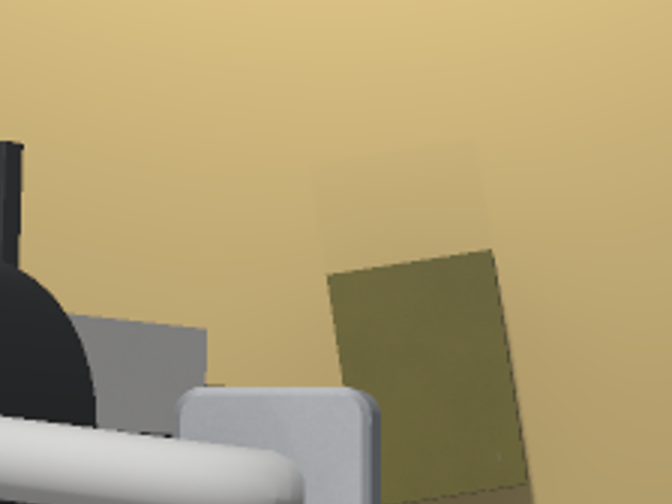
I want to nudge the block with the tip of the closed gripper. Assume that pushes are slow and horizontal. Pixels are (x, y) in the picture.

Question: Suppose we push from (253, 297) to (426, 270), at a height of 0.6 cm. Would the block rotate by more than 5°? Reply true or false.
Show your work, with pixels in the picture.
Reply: In the picture, it goes mostly right.
The center of mass is at (429, 381).
The push's line passes above the center of mass.
Pushing right, above the center of mass, turns it clockwise.
Answer: true
